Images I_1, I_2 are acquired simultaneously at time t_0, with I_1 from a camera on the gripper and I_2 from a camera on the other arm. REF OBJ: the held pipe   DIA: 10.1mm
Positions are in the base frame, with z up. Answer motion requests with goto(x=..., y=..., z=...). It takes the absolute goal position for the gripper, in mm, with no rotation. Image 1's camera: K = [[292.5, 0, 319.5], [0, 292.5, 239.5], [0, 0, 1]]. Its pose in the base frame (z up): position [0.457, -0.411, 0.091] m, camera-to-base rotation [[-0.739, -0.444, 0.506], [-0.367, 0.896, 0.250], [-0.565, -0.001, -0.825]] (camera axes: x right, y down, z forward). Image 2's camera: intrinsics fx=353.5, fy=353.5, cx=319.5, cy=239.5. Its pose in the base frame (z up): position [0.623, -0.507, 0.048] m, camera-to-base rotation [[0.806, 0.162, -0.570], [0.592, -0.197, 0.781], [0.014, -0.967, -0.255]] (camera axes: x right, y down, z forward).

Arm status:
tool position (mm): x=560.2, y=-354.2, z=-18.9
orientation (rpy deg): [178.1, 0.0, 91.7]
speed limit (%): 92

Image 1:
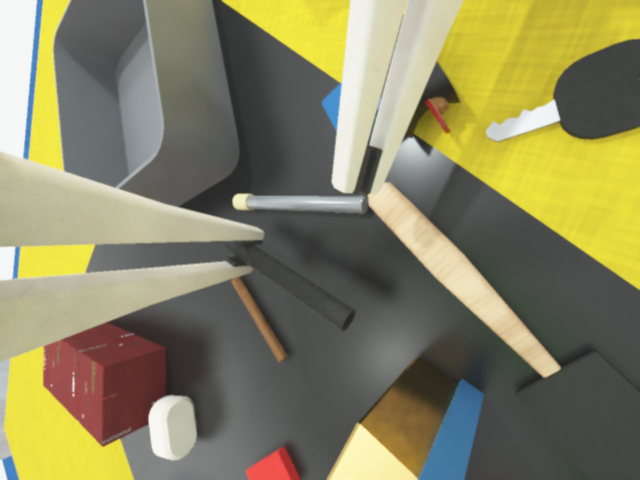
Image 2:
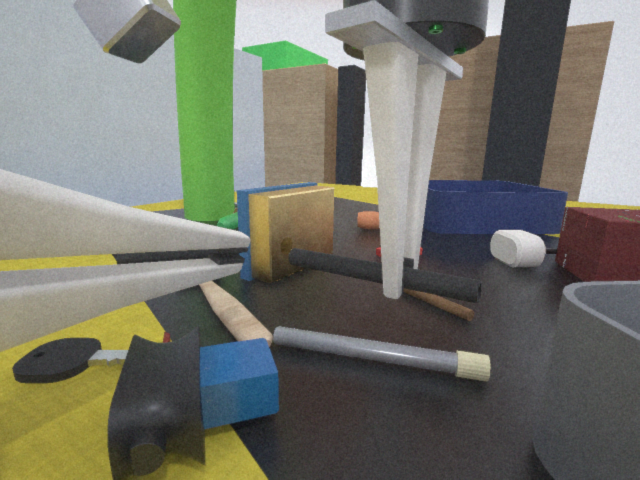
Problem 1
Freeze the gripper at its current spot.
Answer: goto(x=560.2, y=-354.2, z=-18.9)
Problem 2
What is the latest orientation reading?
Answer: [178.1, 0.0, 91.7]
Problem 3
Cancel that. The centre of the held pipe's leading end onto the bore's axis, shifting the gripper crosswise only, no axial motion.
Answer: goto(x=560.2, y=-331.5, z=-22.0)
